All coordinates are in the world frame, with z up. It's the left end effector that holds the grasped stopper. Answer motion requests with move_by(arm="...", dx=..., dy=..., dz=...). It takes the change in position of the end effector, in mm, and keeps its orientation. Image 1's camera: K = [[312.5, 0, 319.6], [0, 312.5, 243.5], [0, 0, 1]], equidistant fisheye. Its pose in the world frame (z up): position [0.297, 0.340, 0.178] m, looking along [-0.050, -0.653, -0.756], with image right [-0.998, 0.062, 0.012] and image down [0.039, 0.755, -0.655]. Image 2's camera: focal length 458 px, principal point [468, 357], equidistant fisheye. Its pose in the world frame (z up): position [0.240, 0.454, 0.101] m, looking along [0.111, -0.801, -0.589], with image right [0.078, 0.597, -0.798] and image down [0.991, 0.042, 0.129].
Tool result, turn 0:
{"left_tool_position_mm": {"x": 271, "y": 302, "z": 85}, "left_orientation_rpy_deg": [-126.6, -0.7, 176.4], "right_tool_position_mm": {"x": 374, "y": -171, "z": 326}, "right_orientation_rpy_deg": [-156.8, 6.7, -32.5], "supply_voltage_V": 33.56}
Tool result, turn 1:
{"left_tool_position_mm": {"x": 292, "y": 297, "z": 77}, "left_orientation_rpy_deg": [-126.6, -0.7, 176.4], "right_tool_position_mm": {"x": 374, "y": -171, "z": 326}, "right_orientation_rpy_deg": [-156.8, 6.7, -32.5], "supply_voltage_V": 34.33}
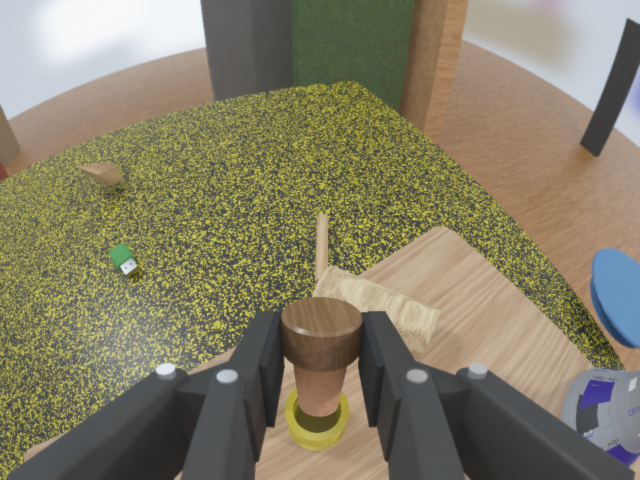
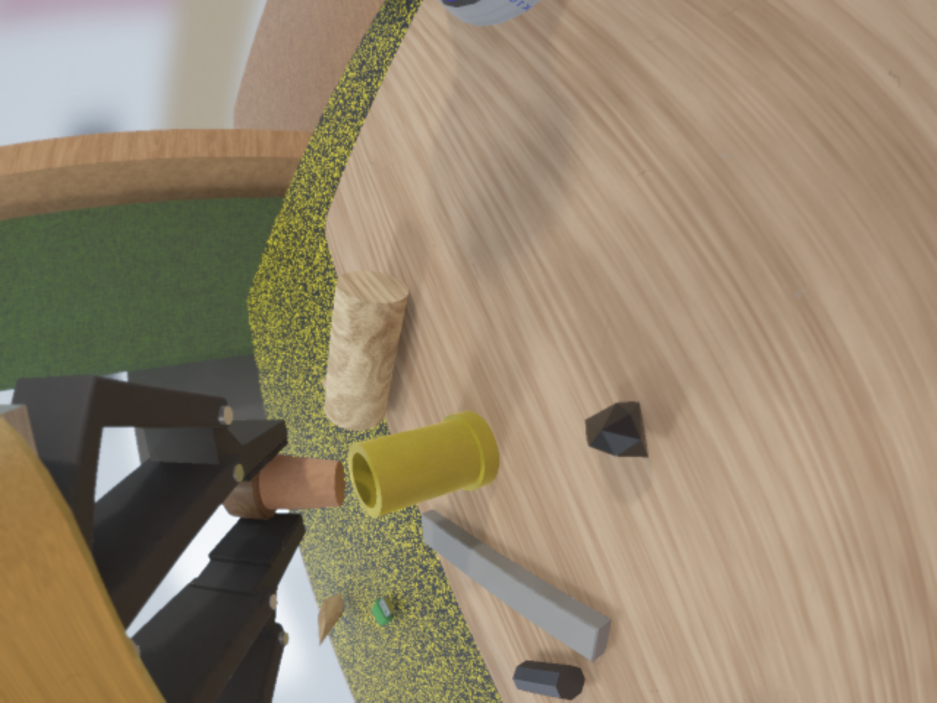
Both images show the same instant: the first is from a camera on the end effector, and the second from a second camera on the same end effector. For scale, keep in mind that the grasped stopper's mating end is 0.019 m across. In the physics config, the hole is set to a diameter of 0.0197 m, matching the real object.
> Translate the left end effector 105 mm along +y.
move_by(arm="left", dx=0, dy=105, dz=0)
